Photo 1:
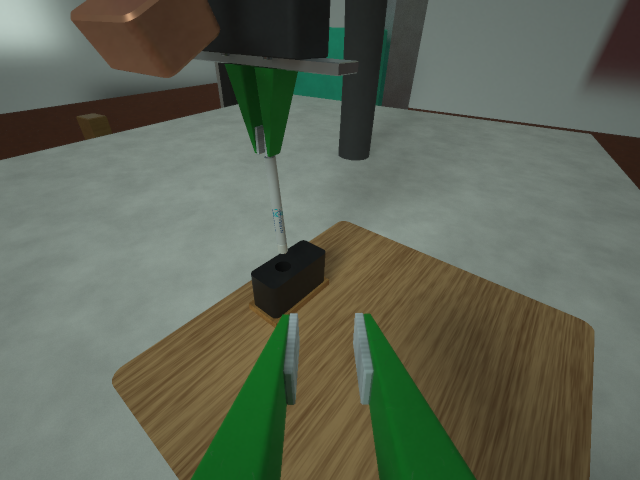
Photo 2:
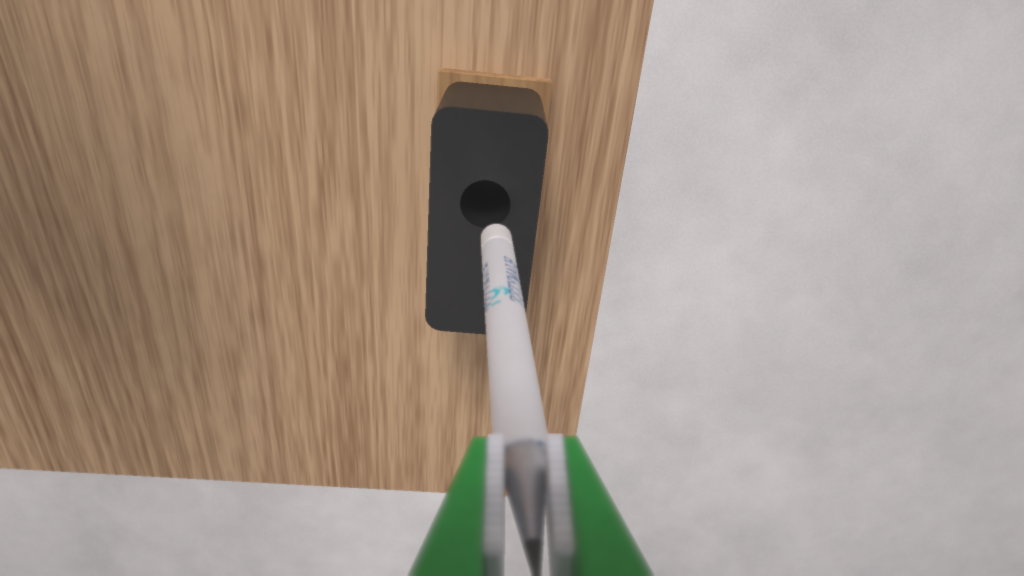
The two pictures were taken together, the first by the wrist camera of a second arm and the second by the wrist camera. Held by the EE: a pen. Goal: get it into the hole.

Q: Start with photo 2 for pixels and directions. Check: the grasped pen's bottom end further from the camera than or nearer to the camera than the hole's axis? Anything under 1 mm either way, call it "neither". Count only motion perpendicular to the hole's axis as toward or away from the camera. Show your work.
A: Photo 2: leading end at (496, 237), hole at (485, 204)
Photo 1: leading end at (283, 251), hole at (283, 266)
Let g be the gap along the axis, d the offset away from photo 2's camera, and s the offset to the right in photo 2
s ≈ 3.7 mm
In photo 2 it looks 8.7 mm out along the axis: 0.36 g + 0.93 d - 0.03 s = 8.7
In photo 1 it looks 13.2 mm out along the axis: 0.77 g + 0.44 d + 0.46 s = 13.2
Solving: g = 12.2 mm, d = 4.7 mm
So: Further
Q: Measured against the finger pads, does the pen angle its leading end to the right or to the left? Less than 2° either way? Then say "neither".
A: Left
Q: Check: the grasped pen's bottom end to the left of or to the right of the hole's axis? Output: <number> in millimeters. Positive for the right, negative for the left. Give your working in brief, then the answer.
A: Leading end at (496, 237), hole at (485, 204)
Gap along the axis ≈ 12.2 mm
Pushed straight in, it lands at (496, 220)
Its miss has a component of 12.6 px to the right
Scale that way ≈ 3.38 px/mm
Offset = 12.6 / 3.38 = 3.7 mm
So: +3.7
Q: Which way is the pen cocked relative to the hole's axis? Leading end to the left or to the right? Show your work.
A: Leading end at (496, 237)
50 mm back along its center line: (506, 327)
If it were straight, that would be at (491, 335)
The difference has a component of 14.7 px to the right
At about 4.84 px/mm, that's 14.7 / 4.84 = 3.0 mm
Its back end leans asin(3.0 / 50) = 3° that way, so its leading end points to the left
So: Left
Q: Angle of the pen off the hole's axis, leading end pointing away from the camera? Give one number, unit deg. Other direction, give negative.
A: +3
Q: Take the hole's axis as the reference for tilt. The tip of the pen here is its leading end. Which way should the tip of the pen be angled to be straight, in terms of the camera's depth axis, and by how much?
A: Toward the camera, 3°
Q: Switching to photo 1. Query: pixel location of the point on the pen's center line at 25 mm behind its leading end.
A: (280, 228)
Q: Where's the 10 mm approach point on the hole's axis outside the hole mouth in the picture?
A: (282, 257)
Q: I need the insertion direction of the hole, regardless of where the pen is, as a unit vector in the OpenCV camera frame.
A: [-0.03, 0.82, 0.57]
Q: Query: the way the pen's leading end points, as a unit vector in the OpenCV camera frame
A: [0.04, 0.82, 0.57]
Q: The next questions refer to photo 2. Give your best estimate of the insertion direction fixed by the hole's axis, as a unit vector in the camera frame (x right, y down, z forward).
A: [0.00, -0.48, 0.87]
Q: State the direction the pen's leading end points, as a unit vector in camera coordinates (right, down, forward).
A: [-0.07, -0.45, 0.89]
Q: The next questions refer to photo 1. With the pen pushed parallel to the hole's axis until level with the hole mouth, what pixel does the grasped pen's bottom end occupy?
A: (283, 262)
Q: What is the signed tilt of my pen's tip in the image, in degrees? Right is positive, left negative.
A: 4°
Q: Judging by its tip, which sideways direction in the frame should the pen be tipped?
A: Left
